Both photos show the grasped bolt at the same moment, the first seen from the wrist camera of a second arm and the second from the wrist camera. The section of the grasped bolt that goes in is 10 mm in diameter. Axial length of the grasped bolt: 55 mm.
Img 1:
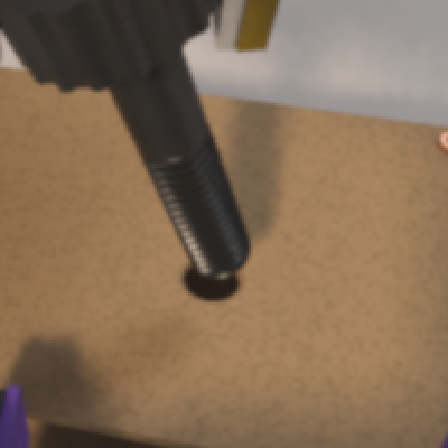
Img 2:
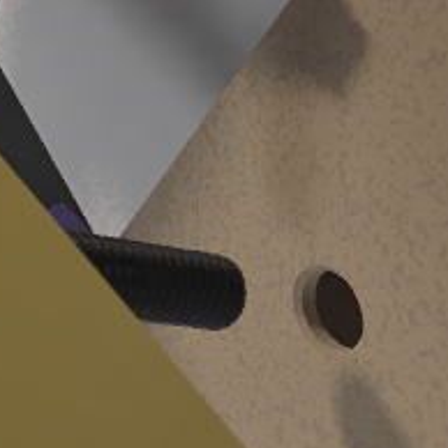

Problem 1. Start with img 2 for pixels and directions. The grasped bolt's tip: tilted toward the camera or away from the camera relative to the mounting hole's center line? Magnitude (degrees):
away, 16°
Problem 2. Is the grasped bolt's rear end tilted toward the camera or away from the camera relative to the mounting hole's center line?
toward
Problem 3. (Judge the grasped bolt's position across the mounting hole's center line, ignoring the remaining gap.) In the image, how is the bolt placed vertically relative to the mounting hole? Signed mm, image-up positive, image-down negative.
+4 mm
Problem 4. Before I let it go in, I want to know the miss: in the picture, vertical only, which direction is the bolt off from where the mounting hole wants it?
Up
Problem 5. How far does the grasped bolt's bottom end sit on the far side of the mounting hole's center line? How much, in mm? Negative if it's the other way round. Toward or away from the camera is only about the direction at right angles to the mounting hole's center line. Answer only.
3
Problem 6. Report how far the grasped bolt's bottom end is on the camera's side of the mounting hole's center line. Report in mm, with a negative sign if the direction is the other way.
-3
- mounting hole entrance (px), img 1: (212, 274)
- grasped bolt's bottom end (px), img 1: (221, 254)
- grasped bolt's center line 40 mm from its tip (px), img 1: (138, 54)
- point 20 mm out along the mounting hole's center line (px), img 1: (224, 196)
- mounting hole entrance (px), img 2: (326, 311)
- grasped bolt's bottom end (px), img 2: (217, 292)
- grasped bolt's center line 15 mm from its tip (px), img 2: (127, 279)
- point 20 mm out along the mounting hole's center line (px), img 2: (187, 334)
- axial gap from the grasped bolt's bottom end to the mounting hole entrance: 13 mm
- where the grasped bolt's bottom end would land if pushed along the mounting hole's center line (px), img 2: (300, 279)
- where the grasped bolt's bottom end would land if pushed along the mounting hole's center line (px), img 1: (214, 299)
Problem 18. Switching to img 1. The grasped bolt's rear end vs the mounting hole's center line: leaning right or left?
left
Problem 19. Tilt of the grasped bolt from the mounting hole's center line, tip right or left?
right
